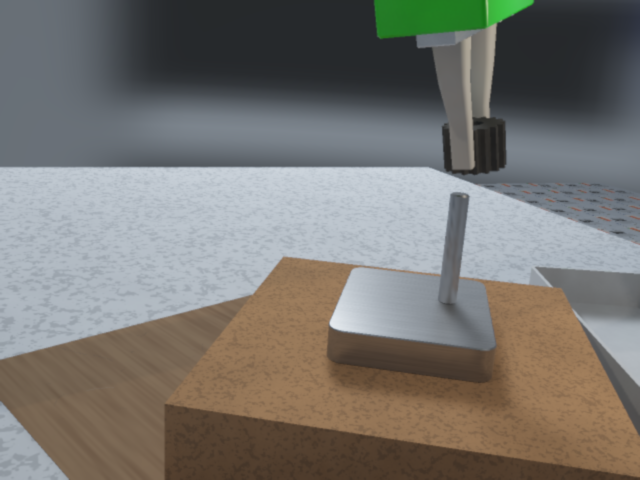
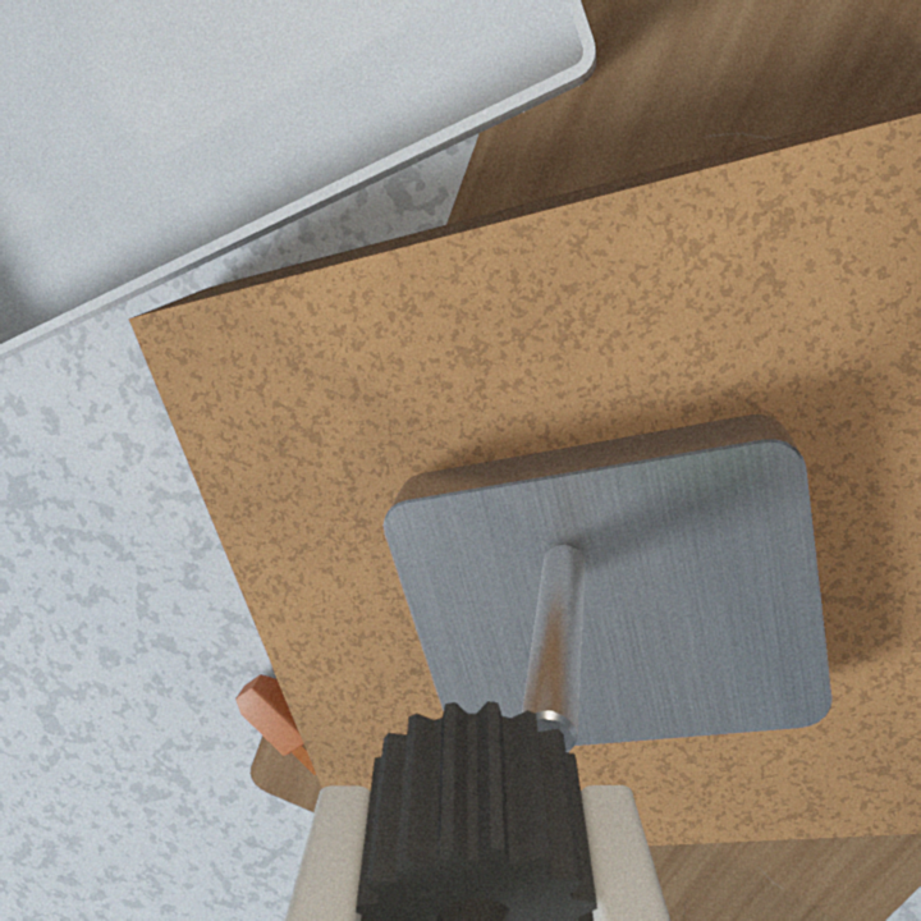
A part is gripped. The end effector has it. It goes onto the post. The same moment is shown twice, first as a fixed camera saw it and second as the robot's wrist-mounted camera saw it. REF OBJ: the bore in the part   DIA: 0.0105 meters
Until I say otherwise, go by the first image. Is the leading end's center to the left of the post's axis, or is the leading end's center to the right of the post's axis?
right
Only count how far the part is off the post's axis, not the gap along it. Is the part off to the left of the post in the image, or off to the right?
It's off to the right.
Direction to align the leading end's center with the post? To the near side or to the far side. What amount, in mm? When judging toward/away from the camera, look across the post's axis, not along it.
9.8 mm to the near side
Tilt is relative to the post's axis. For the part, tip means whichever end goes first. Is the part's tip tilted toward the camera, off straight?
No.
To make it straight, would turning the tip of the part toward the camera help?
Yes
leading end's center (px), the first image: (475, 166)
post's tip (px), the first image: (460, 193)
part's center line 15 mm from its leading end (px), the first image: (473, 138)
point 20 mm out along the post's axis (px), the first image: (464, 155)
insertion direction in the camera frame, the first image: [-0.06, 0.96, 0.26]
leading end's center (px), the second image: (475, 771)
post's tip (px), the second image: (547, 737)
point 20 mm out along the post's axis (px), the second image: (538, 832)
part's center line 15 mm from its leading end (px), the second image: (475, 862)
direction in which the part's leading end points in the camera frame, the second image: [0.01, -0.51, 0.86]
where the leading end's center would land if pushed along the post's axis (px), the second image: (487, 713)
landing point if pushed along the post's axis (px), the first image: (471, 191)
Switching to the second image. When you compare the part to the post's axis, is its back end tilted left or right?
right
